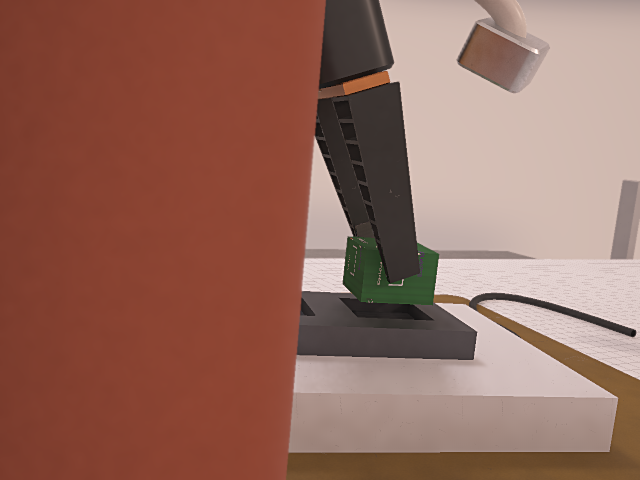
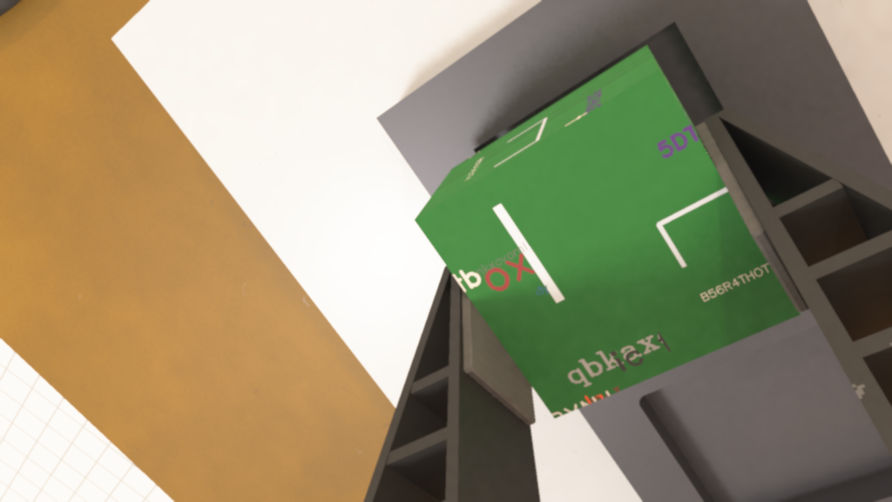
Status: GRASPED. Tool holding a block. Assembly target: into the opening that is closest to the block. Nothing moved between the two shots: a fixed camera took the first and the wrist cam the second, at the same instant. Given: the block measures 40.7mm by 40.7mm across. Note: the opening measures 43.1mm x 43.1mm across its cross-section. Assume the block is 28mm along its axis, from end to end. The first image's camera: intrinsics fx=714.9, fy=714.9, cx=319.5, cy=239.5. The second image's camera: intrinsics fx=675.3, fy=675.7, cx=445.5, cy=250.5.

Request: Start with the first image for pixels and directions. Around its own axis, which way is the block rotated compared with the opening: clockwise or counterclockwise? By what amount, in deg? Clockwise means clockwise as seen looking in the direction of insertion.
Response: 0°

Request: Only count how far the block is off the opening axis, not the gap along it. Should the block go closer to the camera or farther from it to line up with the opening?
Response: Closer
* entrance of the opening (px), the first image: [384, 308]
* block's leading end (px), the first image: [385, 294]
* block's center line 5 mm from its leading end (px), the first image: [386, 285]
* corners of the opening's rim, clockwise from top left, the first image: [338, 297], [408, 301], [435, 320], [357, 317]
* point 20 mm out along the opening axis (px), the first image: [388, 273]
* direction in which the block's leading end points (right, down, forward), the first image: [-0.10, 0.98, 0.16]
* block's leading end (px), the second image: [601, 203]
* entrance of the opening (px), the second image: [625, 184]
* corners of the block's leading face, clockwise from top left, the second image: [451, 168], [647, 45], [760, 240], [564, 333]
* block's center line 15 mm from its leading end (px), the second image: [601, 232]
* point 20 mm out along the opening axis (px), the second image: [627, 221]
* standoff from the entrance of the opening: 7.3 mm
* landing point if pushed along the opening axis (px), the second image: [602, 191]
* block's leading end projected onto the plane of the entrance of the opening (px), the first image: [384, 306]

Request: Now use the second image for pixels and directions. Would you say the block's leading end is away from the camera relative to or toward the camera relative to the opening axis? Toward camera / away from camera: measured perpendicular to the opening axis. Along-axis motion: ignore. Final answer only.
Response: away
